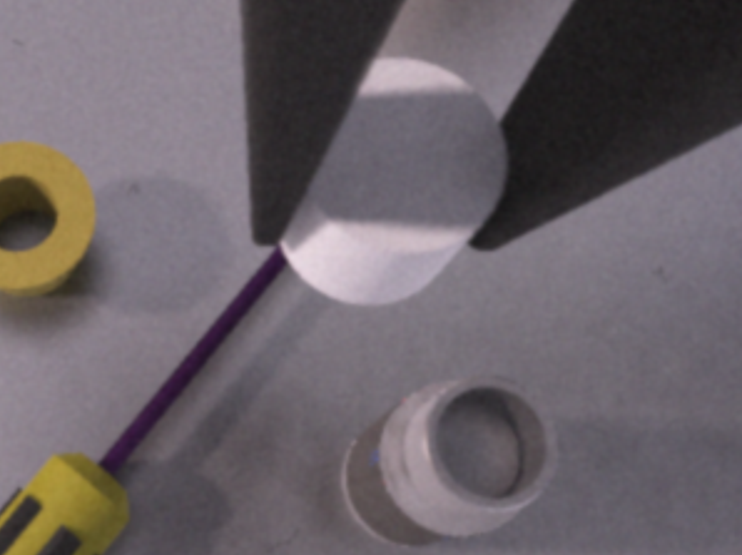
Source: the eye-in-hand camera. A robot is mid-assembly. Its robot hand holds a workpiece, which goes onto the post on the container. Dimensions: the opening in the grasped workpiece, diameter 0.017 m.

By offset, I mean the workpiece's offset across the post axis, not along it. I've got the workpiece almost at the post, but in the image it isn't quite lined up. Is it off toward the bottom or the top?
top
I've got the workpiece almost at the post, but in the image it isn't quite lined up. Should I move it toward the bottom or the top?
bottom
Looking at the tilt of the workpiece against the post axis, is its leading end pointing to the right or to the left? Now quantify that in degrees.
0°
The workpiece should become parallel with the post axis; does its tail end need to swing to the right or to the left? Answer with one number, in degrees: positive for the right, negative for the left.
0
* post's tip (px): (491, 441)
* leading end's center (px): (364, 219)
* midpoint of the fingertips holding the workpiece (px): (371, 214)
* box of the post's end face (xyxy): [423, 375, 558, 510]
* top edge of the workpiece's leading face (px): (359, 137)
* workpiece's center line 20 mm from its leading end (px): (400, 156)
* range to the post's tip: 15.1 cm
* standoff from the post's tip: 17.4 mm
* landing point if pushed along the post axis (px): (339, 261)
